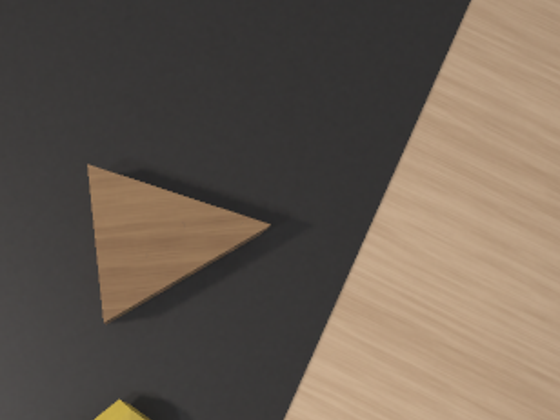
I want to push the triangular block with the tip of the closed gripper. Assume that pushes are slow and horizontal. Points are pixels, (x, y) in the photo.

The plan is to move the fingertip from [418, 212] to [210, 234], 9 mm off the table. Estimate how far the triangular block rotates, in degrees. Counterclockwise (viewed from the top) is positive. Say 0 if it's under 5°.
0
